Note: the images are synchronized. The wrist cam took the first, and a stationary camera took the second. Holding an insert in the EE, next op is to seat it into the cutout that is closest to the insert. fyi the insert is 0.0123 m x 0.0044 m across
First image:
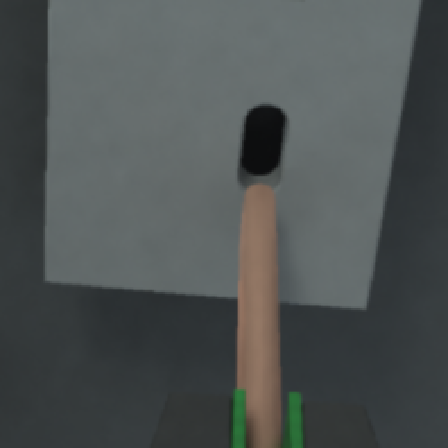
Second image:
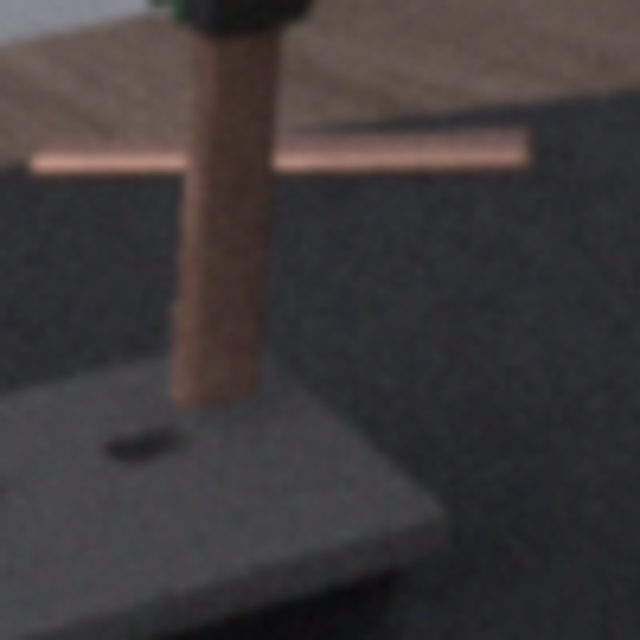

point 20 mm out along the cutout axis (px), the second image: (163, 305)
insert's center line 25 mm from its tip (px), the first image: (257, 317)
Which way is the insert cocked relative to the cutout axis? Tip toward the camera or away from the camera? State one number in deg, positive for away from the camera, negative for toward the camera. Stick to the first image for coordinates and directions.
0
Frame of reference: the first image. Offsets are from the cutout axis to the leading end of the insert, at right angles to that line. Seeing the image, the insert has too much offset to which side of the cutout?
The left
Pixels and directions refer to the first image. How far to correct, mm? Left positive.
-1 mm
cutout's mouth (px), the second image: (156, 441)
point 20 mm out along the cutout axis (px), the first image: (263, 220)
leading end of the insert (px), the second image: (214, 396)
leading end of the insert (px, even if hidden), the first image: (257, 220)
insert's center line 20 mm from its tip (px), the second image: (224, 259)
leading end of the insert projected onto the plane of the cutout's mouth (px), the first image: (257, 205)
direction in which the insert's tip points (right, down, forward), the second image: [-0.12, 0.78, 0.61]
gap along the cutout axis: 4 mm
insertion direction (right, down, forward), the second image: [-0.12, 0.78, 0.61]
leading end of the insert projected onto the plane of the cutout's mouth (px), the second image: (213, 425)
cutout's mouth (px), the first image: (262, 151)
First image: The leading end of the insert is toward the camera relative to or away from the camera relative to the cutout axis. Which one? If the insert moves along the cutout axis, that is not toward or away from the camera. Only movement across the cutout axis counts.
away
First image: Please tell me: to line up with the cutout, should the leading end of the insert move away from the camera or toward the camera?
toward
